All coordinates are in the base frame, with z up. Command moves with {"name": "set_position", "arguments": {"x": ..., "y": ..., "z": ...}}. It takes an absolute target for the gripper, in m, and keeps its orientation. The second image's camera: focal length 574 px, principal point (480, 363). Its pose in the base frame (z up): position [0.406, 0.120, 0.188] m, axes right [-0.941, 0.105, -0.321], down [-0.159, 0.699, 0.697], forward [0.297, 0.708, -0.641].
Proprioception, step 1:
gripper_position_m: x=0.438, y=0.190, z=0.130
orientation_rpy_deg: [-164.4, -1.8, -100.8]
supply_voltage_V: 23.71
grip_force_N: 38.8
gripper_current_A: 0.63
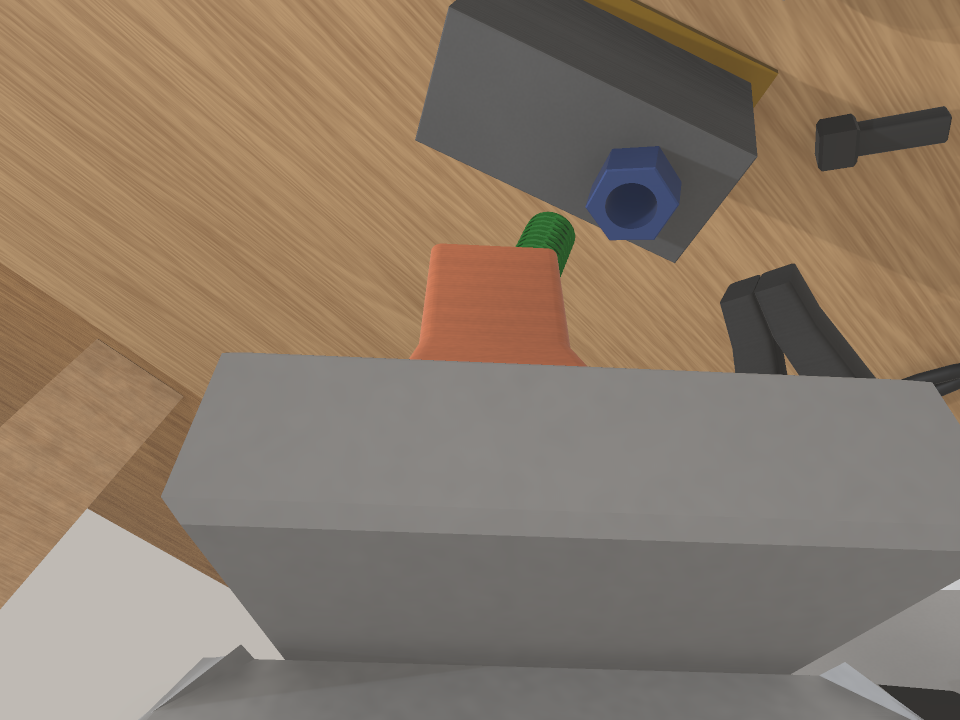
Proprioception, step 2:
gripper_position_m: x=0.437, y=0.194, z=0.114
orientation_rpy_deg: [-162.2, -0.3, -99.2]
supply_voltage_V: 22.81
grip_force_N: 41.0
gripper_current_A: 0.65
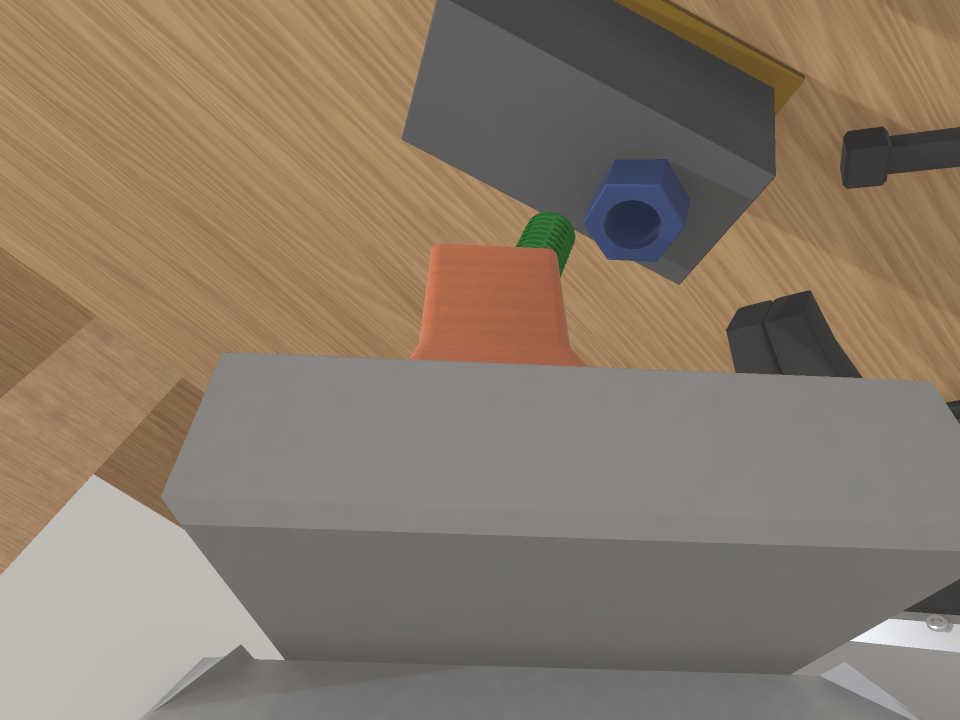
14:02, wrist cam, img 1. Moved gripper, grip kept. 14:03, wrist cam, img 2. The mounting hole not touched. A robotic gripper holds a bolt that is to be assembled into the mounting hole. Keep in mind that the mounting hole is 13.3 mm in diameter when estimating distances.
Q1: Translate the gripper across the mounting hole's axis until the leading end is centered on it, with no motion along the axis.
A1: {"name": "set_position", "arguments": {"x": 0.420, "y": 0.196, "z": 0.114}}
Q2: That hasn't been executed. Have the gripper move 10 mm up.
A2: {"name": "set_position", "arguments": {"x": 0.437, "y": 0.194, "z": 0.124}}
